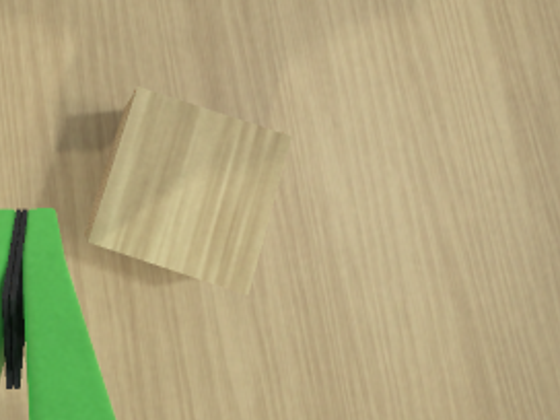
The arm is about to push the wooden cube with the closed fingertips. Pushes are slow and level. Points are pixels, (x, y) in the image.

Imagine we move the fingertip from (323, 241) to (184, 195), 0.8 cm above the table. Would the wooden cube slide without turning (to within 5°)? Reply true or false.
true
